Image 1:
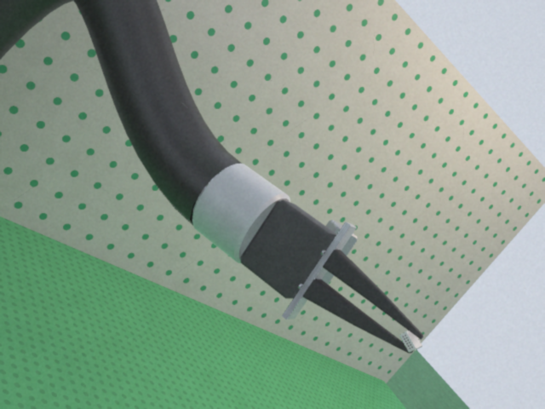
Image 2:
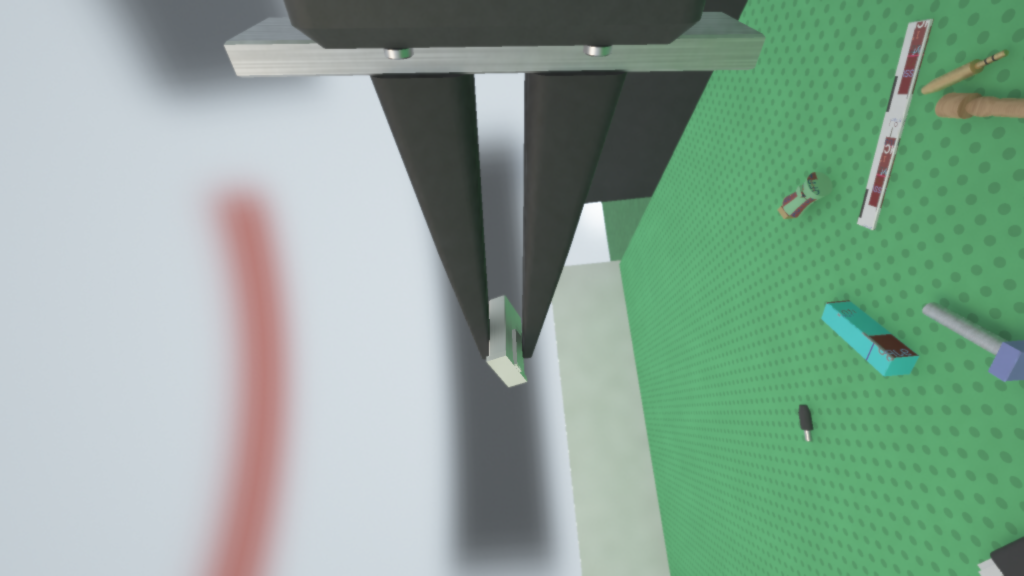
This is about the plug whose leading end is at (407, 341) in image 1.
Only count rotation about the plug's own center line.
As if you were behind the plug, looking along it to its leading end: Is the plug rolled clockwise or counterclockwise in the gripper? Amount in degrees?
counterclockwise, 25°

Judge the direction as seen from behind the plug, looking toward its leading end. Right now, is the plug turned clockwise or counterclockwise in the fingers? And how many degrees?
counterclockwise, 25°

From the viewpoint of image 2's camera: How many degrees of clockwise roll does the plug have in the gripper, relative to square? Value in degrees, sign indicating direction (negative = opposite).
-25

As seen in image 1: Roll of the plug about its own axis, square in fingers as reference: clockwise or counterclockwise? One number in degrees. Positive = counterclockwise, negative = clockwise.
-25
